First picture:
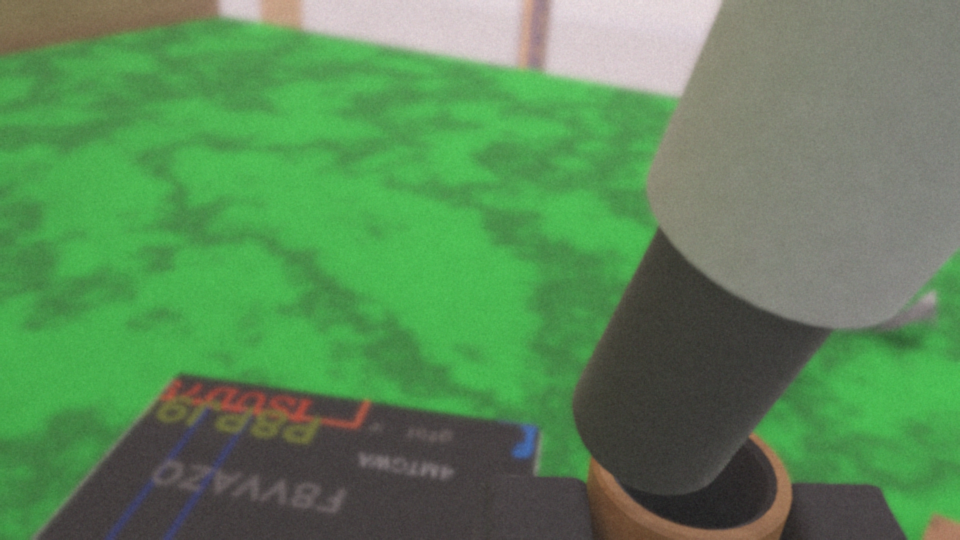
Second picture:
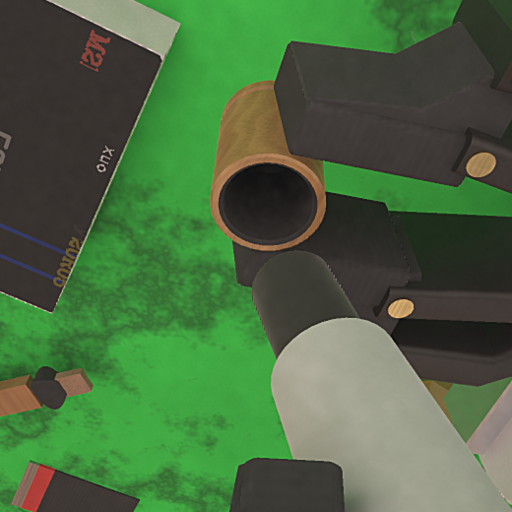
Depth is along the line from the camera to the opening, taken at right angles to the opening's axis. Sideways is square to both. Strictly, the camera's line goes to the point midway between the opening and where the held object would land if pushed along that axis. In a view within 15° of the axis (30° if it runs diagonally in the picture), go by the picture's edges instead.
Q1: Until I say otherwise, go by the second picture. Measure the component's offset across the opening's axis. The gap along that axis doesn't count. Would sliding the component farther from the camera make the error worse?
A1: Yes
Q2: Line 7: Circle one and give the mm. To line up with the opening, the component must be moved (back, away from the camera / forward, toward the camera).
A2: Forward, toward the camera, 8 mm
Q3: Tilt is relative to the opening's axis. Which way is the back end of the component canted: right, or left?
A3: It's canted right.
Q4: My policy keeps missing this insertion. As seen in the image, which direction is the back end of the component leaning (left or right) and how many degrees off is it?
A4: Right, 15 degrees
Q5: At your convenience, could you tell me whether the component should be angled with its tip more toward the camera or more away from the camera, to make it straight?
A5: Toward
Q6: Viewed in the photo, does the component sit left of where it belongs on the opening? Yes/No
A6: No
